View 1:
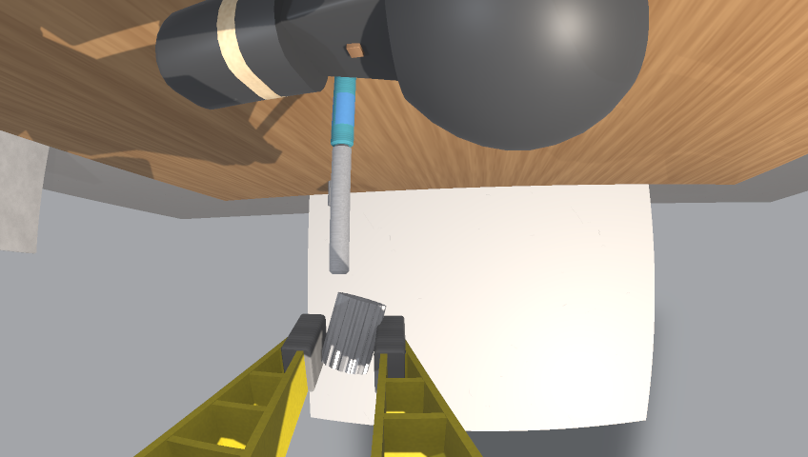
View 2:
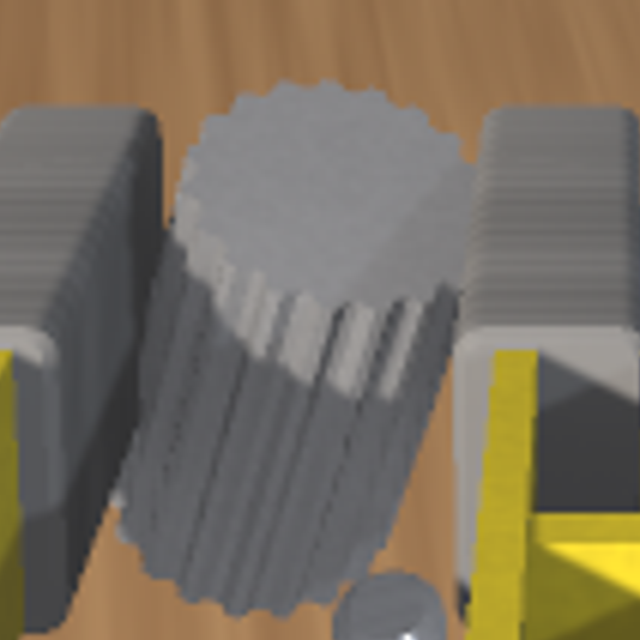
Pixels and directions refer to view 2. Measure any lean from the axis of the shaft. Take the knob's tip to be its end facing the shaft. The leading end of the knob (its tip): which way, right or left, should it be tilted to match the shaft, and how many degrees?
Right, 15°

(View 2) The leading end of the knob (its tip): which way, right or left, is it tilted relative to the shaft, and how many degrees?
Left, 15°

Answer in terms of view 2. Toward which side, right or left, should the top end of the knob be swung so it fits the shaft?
left

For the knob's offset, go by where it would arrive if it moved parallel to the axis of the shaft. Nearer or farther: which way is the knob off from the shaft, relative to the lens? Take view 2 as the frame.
Farther

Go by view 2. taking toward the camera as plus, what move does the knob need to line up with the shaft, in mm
+2.3 mm

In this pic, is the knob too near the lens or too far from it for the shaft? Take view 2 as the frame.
Too far

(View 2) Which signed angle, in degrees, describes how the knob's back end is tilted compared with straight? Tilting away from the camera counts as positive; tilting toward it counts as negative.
-3°

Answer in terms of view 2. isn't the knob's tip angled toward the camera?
no

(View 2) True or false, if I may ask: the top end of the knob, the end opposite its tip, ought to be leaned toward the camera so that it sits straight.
False

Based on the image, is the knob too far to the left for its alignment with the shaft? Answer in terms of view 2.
Yes

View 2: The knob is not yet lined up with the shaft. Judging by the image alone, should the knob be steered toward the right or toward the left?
Toward the right

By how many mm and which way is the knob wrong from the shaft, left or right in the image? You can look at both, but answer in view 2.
6.6 mm left
